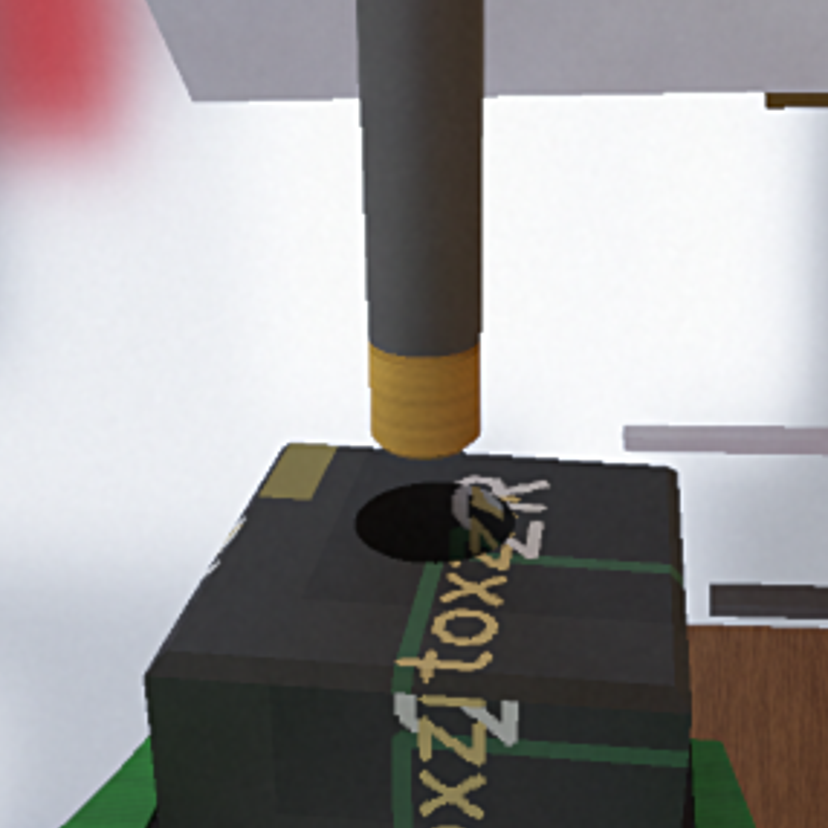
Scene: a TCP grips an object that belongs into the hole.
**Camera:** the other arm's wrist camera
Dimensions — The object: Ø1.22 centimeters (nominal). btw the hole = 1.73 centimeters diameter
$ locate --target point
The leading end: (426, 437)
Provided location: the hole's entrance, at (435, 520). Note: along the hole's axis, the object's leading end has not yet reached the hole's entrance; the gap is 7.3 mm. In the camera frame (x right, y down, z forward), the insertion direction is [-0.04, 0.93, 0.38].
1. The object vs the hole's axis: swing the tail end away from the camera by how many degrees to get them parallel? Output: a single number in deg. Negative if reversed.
1
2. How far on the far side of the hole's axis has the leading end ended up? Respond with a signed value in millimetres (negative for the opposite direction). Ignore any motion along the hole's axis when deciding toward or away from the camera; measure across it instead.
5.3
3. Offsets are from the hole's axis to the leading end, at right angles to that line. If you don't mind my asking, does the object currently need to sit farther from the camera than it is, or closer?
closer
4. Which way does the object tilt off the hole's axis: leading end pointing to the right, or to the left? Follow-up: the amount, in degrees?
0°
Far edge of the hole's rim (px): (435, 482)
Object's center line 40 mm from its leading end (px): (421, 69)
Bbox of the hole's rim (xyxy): [354, 482, 515, 563]
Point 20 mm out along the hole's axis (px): (435, 348)
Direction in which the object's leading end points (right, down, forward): [-0.03, 0.92, 0.40]
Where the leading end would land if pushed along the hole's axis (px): (426, 496)
